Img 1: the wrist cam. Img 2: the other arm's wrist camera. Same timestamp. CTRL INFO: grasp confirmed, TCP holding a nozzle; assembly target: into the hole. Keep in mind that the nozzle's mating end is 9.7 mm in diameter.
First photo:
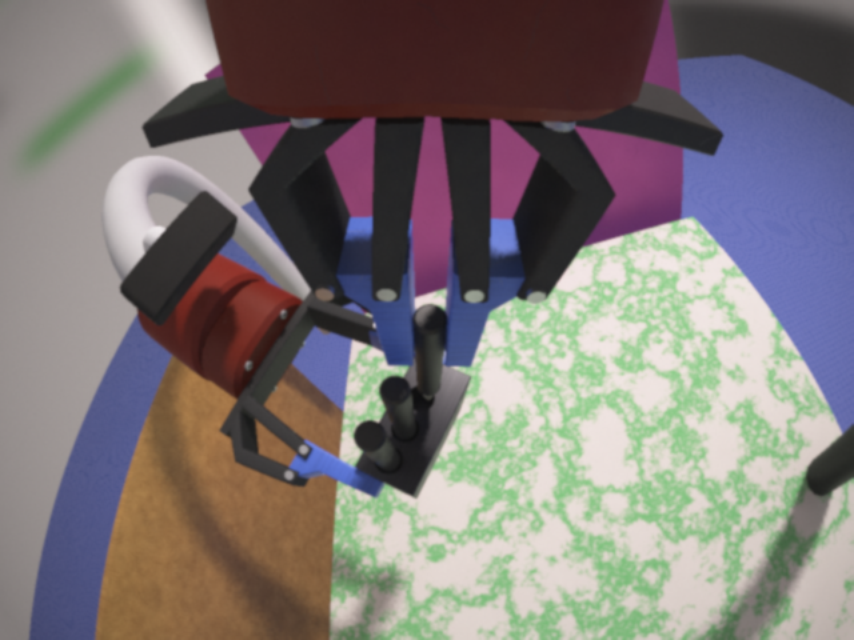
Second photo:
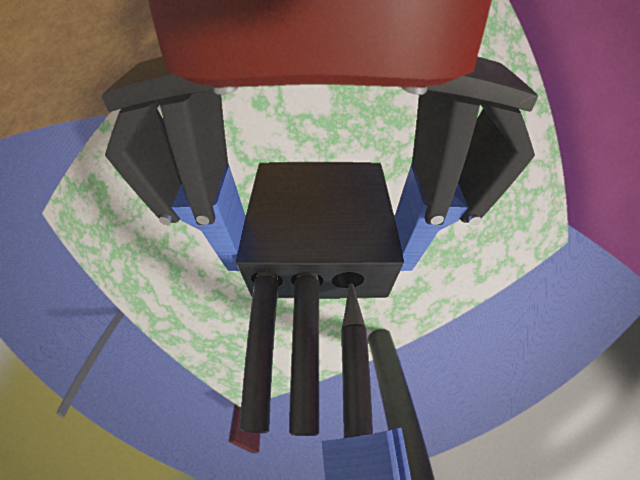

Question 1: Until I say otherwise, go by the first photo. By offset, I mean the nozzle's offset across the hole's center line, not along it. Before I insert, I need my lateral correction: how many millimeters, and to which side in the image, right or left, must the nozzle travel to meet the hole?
3.8 mm, left
